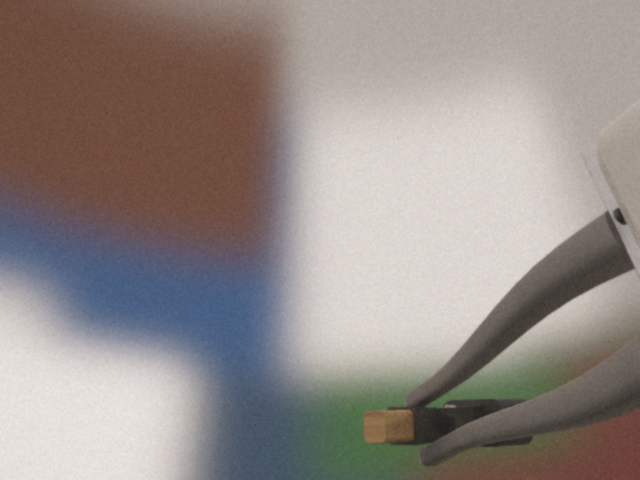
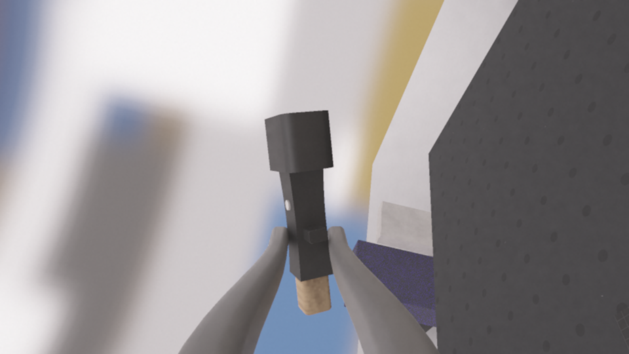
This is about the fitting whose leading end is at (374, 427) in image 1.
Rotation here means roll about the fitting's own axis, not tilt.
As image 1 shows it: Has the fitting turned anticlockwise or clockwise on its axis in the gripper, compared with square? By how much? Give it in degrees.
clockwise, 20.3°
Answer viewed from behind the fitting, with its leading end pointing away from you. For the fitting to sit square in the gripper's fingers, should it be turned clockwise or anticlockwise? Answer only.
clockwise
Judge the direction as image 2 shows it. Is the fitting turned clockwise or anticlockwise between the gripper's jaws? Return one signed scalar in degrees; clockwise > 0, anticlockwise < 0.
-20.3
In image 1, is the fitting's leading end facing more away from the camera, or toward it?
toward
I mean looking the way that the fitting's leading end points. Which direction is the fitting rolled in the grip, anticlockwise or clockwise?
anticlockwise
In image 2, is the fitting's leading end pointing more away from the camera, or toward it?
away
